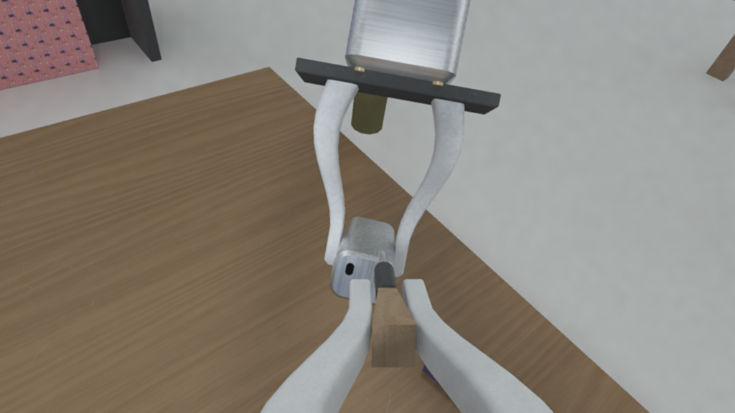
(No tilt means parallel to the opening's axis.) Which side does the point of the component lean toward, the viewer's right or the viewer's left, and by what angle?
The viewer's left, 5°
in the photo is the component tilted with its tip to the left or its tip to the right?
left
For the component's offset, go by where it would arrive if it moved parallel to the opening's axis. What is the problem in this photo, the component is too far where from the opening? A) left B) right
B
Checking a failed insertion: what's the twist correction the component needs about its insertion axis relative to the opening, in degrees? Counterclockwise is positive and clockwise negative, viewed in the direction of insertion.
-12°
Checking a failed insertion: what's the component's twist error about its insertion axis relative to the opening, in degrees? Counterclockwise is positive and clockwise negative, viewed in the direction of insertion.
12°
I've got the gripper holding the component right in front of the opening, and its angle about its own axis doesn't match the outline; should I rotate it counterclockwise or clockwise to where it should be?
Rotate it 12° clockwise.
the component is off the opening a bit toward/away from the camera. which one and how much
toward, 15 mm
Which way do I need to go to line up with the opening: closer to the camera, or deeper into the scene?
Deeper into the scene.
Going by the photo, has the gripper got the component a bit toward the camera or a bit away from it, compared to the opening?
A bit toward the camera, 15 mm.
